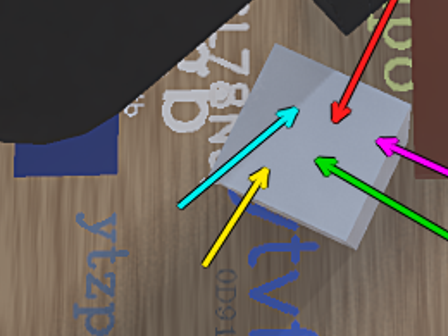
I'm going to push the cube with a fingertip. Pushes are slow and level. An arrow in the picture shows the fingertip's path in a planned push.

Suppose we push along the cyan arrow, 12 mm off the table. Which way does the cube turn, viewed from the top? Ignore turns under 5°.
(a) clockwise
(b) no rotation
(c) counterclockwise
a
